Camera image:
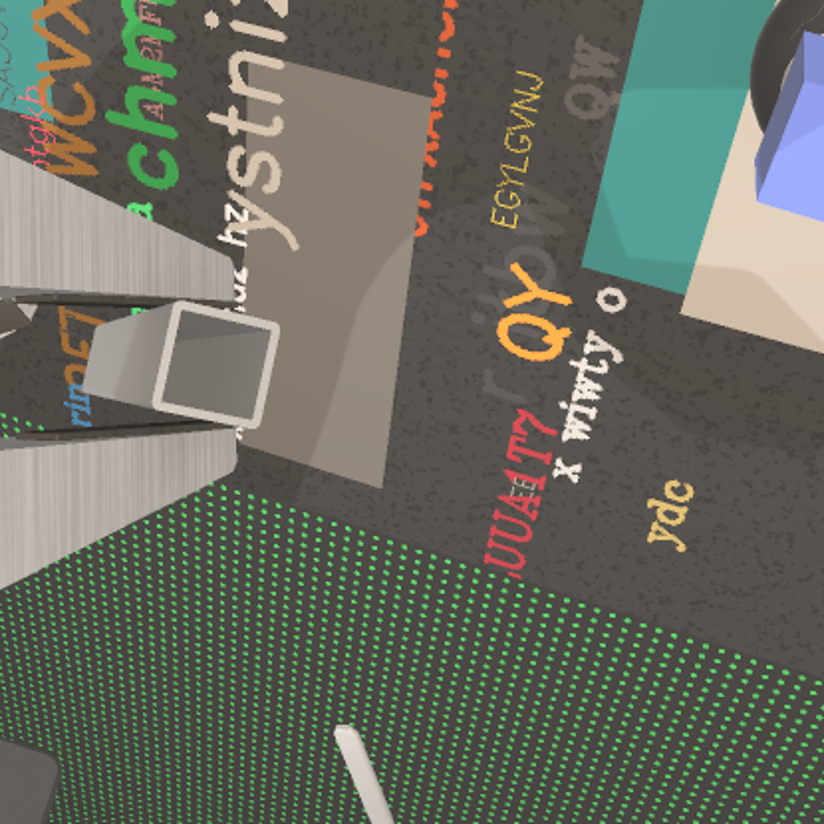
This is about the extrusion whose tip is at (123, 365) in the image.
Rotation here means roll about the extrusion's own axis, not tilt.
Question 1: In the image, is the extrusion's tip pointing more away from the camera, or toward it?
away

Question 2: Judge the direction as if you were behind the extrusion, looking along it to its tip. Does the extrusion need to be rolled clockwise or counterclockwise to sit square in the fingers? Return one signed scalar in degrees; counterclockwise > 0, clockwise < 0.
13.0
